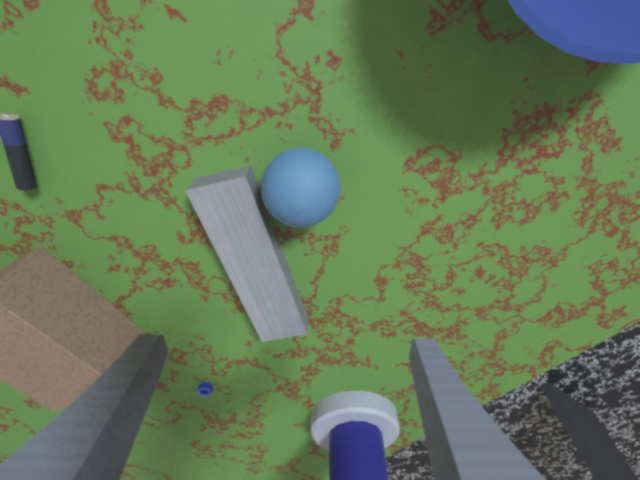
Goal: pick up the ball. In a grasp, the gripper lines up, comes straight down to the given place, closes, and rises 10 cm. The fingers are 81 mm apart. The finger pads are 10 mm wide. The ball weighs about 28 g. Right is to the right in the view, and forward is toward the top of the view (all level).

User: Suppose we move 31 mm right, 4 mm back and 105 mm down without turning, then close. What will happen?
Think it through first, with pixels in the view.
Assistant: Open fingertips: (287, 204) and (424, 206)
Their height above the table: 20 mm
Way in: a finger hits the ball at (283, 216).
Answer: A finger hits the ball on the way in.
